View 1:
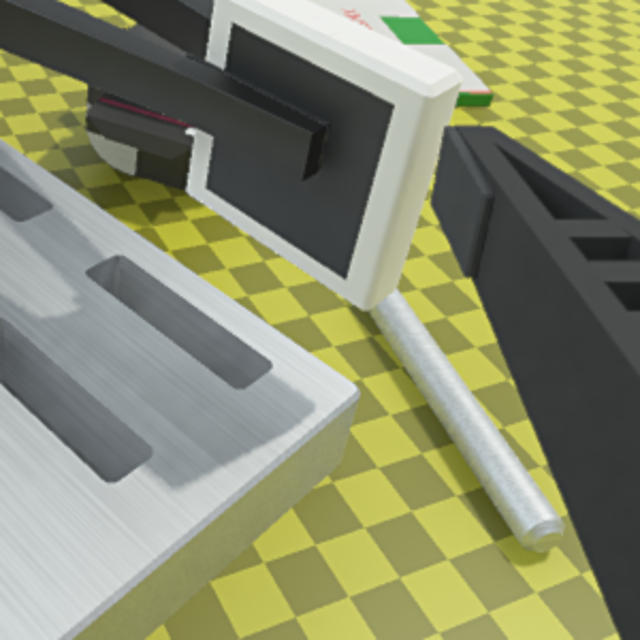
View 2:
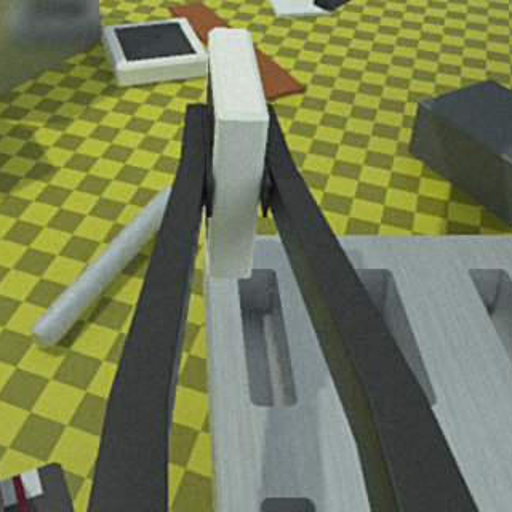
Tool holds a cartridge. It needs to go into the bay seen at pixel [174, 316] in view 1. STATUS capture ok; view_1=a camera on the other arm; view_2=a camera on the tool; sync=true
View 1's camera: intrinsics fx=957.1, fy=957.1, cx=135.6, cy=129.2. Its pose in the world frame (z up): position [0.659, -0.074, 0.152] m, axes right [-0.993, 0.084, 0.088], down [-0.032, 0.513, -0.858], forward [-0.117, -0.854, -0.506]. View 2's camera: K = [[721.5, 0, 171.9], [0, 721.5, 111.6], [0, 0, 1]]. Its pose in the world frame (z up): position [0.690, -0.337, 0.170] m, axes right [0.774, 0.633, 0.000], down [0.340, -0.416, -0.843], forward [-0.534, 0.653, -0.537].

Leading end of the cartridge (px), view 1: [284, 241]
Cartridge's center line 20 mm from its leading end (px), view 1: [304, 155]
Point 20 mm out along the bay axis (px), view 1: [185, 238]
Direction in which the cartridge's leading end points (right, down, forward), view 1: [-0.09, 0.84, 0.54]
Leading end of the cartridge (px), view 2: [223, 222]
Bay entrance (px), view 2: [264, 330]
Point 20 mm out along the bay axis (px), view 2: [269, 275]
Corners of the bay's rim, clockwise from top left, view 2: [236, 268], [275, 268], [298, 406], [250, 406]
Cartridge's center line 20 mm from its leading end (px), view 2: [228, 159]
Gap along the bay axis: 24 mm
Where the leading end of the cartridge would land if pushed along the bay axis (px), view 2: [220, 286]
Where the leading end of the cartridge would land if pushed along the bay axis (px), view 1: [265, 334]

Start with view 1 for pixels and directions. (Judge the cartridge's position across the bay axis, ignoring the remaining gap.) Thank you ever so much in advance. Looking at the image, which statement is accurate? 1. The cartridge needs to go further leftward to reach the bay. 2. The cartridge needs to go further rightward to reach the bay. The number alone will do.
1

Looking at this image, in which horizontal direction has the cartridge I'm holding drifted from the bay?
To the right.

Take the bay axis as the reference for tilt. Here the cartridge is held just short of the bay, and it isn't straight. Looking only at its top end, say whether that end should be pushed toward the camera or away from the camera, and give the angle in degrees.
Away from the camera, 2°

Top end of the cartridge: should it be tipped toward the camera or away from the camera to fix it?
away
